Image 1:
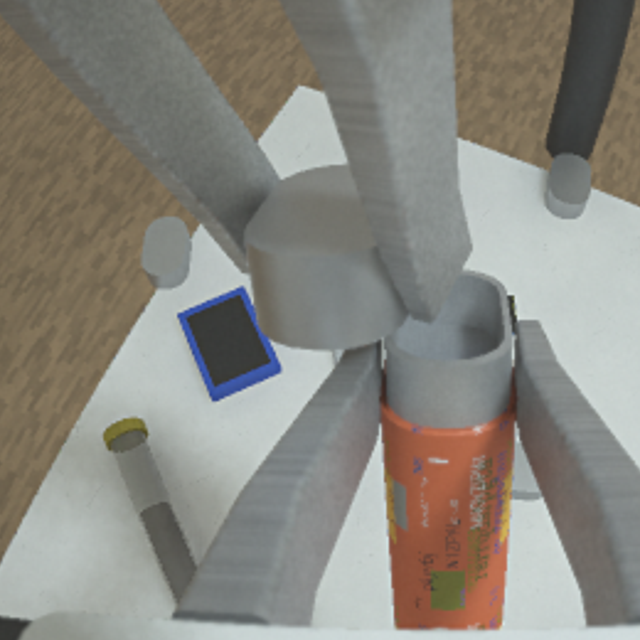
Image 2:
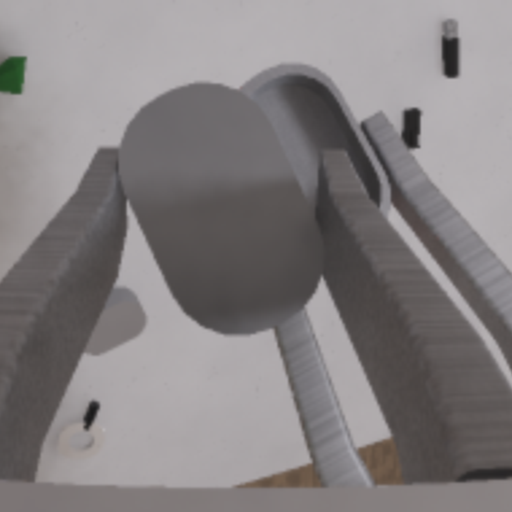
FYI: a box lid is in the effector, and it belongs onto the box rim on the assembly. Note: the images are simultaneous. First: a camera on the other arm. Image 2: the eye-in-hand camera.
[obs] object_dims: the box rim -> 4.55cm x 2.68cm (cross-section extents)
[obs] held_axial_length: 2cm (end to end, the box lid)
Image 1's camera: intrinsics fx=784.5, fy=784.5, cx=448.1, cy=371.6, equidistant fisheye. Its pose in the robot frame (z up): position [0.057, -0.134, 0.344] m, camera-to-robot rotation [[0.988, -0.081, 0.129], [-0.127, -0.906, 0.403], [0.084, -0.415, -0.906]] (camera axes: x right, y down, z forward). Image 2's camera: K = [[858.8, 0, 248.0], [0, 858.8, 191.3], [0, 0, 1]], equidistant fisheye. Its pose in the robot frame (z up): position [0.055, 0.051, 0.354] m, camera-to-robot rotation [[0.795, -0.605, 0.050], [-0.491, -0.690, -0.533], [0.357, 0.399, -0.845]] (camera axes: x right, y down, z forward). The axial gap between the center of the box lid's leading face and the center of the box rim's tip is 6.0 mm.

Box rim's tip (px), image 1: (448, 312)
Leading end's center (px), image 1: (342, 288)
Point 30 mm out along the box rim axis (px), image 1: (448, 181)
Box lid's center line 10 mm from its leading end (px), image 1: (338, 246)
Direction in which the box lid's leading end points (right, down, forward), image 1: [0.01, 0.83, 0.56]
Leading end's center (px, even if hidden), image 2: (221, 208)
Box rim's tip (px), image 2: (311, 159)
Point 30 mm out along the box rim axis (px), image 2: (326, 145)
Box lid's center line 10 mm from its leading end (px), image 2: (221, 208)
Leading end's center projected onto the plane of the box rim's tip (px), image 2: (221, 209)
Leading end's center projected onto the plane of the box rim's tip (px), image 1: (344, 313)

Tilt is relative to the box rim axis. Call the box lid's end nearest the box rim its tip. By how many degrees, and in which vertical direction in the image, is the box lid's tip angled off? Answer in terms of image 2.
1.9° up

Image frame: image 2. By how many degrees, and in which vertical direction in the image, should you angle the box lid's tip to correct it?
1.9° down

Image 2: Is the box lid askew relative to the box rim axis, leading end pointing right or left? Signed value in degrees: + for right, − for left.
-0.3

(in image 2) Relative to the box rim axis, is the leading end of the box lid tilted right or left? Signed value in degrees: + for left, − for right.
0.3

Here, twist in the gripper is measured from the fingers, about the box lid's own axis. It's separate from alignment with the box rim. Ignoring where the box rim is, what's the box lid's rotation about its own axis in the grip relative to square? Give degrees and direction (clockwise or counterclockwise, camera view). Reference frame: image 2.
25.5° counterclockwise

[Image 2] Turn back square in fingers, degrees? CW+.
+25.5°

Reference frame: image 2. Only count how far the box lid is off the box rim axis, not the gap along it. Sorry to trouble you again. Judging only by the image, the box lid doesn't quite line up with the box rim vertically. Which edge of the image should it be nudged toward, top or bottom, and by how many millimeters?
Top, 11.2 mm

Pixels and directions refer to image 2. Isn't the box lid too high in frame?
No

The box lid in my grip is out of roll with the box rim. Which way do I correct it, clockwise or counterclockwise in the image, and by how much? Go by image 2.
Counterclockwise, by 3.6°.

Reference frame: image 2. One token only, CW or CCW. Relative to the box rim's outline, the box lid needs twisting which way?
CCW
